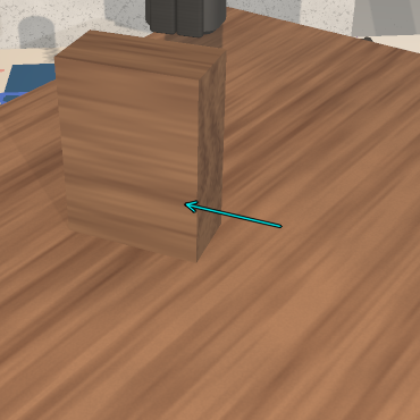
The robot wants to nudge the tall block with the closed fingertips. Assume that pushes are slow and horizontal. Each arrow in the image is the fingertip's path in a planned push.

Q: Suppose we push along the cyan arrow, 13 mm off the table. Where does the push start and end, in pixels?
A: From [280, 226] to [186, 204]

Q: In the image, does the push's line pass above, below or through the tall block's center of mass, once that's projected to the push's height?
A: Through it

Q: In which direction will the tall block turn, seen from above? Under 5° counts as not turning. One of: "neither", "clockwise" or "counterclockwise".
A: neither
